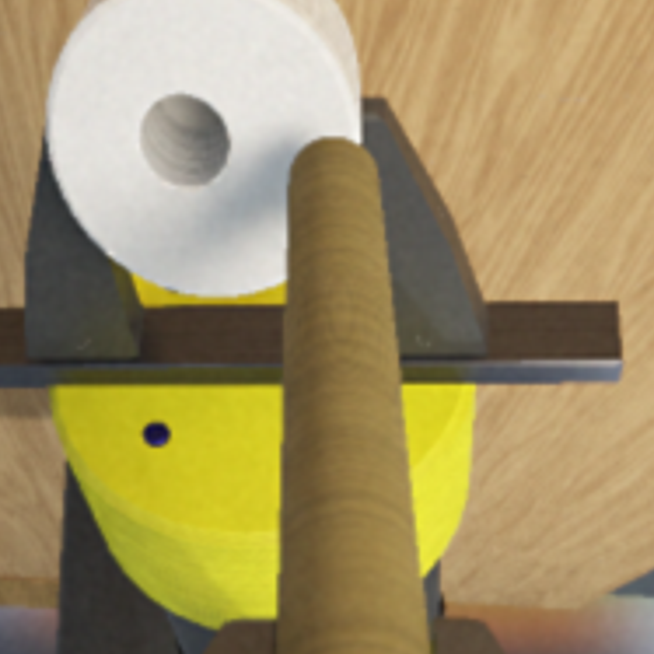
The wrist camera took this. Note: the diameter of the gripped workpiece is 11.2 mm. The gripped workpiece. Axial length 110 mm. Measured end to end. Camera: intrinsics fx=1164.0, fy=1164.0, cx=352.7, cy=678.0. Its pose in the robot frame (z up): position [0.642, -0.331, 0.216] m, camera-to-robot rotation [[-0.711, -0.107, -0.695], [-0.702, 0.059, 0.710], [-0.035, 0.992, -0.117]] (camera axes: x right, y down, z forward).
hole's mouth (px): (184, 143)
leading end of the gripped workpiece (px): (333, 182)
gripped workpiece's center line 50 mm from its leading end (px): (342, 400)
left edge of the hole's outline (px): (138, 133)
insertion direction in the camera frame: [0.00, -0.71, 0.71]
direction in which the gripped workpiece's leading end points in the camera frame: [-0.03, -0.71, 0.71]
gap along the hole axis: 11.3 mm
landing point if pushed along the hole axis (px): (334, 147)
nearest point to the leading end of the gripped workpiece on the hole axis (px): (174, 178)
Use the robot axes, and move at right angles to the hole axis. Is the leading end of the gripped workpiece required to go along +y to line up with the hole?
yes
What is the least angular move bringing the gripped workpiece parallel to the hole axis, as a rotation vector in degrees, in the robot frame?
[-1, 1, 1]
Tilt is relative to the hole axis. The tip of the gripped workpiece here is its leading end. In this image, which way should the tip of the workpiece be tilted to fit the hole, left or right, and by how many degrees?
Right, 1.6 degrees
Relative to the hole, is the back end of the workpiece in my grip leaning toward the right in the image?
Yes
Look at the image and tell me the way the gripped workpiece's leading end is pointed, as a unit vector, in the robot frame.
[-0.39, 0.48, -0.78]
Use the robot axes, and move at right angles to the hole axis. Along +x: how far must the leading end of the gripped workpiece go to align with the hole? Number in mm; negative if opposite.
+14.2
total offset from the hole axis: 19.5 mm
